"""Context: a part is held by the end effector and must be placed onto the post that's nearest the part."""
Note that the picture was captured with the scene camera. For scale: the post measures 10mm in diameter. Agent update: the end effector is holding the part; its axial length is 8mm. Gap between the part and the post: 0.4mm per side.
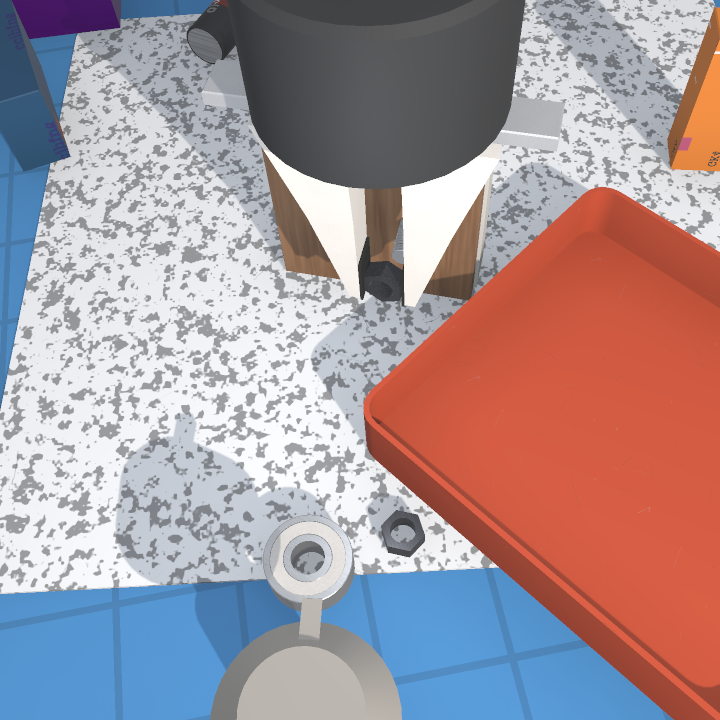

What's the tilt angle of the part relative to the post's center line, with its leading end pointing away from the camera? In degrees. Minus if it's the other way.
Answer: -2

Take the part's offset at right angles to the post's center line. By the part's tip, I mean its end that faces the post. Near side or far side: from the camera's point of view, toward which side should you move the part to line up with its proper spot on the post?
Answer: Far side

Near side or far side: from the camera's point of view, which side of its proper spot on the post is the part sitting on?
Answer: Near side

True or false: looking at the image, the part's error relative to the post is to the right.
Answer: False

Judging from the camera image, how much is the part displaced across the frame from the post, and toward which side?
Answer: 4 mm toward the left

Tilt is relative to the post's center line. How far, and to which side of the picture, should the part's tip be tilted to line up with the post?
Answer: 9° to the left

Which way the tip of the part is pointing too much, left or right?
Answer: It points too much to the right.
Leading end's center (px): [388, 273]
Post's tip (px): [402, 257]
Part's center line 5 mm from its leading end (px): [384, 282]
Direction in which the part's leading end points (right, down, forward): [0.39, -0.80, 0.45]
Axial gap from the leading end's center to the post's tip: 12 mm
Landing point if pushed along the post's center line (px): [395, 251]
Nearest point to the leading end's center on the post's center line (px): [396, 279]
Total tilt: 10 degrees
